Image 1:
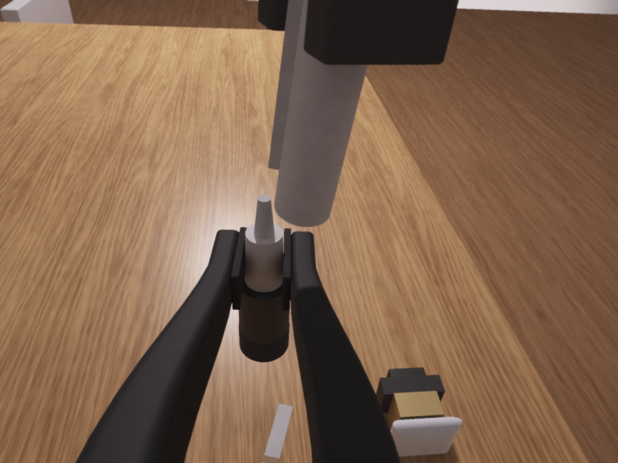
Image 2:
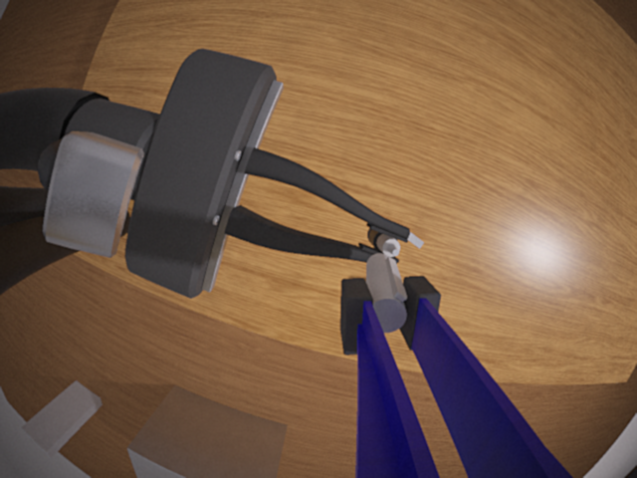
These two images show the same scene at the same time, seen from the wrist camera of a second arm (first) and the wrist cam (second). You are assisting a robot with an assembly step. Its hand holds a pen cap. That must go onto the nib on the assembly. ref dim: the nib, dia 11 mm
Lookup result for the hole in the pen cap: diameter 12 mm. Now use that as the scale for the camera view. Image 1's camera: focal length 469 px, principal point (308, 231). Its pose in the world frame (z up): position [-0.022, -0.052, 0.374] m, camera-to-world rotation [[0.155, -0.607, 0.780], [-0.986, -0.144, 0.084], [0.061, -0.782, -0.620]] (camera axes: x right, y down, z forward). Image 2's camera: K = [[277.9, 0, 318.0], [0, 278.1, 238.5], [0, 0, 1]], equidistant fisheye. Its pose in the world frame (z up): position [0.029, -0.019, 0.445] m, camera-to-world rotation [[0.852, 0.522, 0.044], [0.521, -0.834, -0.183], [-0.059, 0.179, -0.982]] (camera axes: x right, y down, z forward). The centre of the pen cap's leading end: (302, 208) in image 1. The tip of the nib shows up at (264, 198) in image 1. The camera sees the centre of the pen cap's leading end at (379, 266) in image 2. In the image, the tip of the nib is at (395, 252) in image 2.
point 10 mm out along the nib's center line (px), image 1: (264, 163)
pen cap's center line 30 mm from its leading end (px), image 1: (324, 93)
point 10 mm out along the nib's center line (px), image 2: (400, 257)
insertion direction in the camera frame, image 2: [0.04, -0.18, 0.98]
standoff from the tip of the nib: 1.0 mm
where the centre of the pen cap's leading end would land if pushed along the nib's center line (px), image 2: (379, 265)
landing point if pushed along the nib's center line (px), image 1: (302, 212)

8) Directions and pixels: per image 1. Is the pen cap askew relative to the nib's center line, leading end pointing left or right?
left

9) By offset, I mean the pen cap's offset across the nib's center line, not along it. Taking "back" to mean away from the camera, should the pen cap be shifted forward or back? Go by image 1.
back

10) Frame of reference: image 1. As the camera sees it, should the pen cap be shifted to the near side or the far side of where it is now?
the far side

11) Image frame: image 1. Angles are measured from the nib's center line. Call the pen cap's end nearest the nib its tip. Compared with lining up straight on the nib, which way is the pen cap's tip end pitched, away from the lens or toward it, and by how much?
Away from the lens, 5.0°

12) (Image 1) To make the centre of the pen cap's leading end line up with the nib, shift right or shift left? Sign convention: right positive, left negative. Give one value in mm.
-9.4

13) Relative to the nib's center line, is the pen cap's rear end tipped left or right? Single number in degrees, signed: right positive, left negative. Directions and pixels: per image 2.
-6.7

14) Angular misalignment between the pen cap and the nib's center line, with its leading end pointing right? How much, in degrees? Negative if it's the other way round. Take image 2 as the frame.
6.7

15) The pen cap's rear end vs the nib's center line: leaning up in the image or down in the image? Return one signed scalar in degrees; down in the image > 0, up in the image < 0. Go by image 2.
3.5

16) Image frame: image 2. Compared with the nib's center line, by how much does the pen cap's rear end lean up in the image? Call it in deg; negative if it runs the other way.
-3.5
